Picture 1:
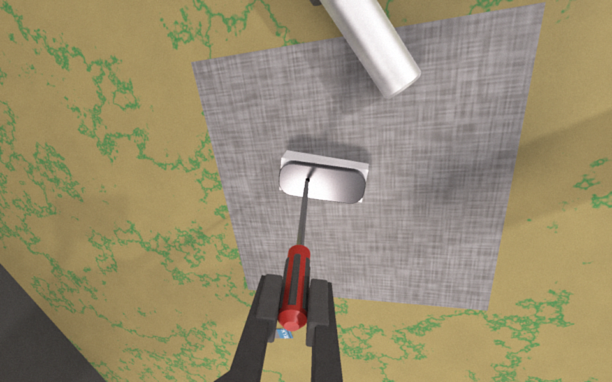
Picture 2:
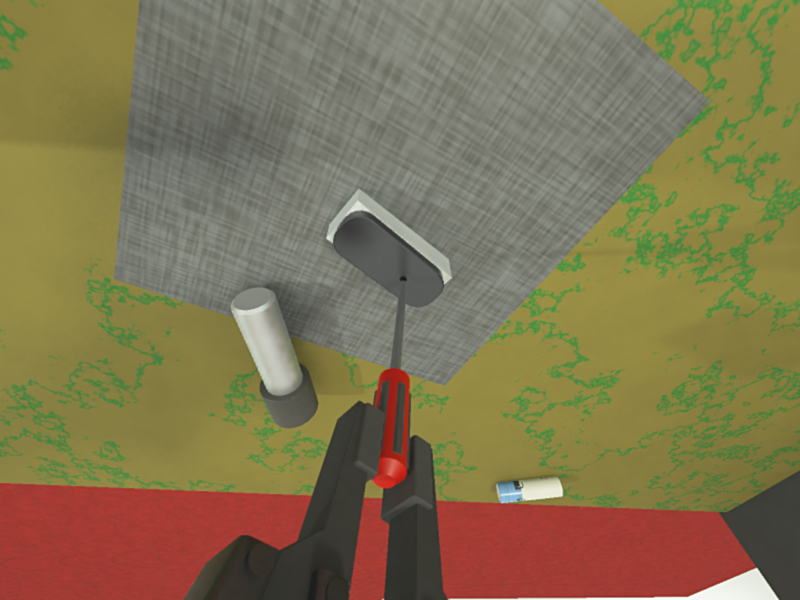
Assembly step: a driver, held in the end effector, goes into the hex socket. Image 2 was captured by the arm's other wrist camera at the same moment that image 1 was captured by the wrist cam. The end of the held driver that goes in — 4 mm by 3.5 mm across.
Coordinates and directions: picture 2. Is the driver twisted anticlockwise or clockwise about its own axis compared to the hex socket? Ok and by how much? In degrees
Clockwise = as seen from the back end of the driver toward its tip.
Can't tell exactly from this view: somewhere between 12° clockwise and 26° anticlockwise. A closer look or another angle would help.
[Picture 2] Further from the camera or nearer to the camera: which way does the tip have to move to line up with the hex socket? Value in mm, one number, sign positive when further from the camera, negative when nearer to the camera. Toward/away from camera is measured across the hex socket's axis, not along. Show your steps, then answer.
Picture 2: tip at [403, 283], hex socket at [403, 279]
Picture 1: tip at [306, 182], hex socket at [307, 180]
Let g be the gap along the axis, d the offset away from picture 2's camera, and s the offset to the right in picture 2
s ≈ 0.2 mm
In picture 2 it looks 2.4 mm out along the axis: 0.52 g + 0.85 d = 2.4
In picture 1 it looks 2.0 mm out along the axis: 0.39 g - 0.56 d + 0.74 s = 2.0
Solving: g = 4.7 mm, d = 0.0 mm
Answer: 0.0
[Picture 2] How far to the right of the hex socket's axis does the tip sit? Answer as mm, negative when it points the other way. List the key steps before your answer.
Tip at [403, 283], hex socket at [403, 279]
Gap along the axis ≈ 4.8 mm
Pushed straight in, it lands at [403, 279]
Its miss has a component of 0.3 px to the right
Scale that way ≈ 1.77 px/mm
Offset = 0.3 / 1.77 = 0.2 mm
Answer: 0.2
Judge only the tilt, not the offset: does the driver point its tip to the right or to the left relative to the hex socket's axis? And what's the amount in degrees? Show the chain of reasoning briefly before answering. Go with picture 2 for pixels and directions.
Tip at [403, 283]
50 mm back along its center line: [398, 333]
If it were straight, that would be at [402, 343]
The difference has a component of 3.6 px to the left
At about 2.29 px/mm, that's 3.6 / 2.29 = 1.6 mm
Its back end leans asin(1.6 / 50) = 2° that way, so its tip points to the right
Answer: right, 2°
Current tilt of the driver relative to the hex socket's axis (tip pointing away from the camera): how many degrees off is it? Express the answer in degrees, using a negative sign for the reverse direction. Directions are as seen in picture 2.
6
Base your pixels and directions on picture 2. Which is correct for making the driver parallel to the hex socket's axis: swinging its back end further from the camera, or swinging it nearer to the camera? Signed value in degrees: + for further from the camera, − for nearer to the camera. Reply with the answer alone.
6
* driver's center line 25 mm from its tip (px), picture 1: [305, 198]
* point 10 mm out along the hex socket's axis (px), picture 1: [305, 184]
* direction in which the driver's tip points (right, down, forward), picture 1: [0.05, -0.47, 0.88]
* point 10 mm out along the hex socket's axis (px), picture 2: [403, 288]
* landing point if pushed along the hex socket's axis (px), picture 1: [307, 180]
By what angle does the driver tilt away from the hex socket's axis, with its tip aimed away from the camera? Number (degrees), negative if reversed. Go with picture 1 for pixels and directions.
-2
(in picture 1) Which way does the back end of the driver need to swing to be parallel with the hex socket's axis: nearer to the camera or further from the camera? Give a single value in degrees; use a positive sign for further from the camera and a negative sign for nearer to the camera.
-2
